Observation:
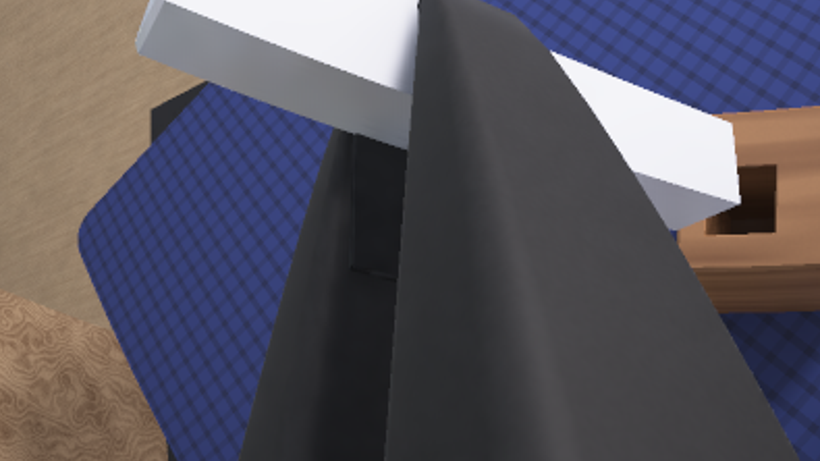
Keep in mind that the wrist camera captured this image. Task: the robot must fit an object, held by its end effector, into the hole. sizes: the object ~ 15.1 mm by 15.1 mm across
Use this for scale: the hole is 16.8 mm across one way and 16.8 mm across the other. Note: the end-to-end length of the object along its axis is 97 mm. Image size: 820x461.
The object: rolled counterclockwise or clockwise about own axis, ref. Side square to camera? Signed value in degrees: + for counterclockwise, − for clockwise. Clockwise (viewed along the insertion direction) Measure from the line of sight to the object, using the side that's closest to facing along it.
33
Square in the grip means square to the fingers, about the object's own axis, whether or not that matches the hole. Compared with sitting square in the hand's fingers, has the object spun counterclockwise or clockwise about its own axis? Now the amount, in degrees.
clockwise, 15°
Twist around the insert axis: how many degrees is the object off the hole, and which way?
8°, counterclockwise
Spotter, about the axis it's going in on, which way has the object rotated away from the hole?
Counterclockwise
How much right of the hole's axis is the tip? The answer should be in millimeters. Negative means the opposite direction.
-4.6
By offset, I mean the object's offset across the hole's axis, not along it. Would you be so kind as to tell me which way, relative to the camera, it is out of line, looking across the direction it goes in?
Toward the camera
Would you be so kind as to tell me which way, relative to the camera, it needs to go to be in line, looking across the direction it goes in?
Away from the camera
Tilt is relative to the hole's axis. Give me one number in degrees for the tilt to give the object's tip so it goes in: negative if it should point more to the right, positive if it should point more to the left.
+31°
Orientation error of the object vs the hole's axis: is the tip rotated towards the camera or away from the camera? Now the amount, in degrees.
towards, 13°
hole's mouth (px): [741, 200]
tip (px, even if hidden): [707, 179]
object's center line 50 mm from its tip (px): [470, 97]
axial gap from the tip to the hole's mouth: 50.6 mm
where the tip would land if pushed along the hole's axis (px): [739, 247]
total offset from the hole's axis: 11.8 mm
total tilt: 34°
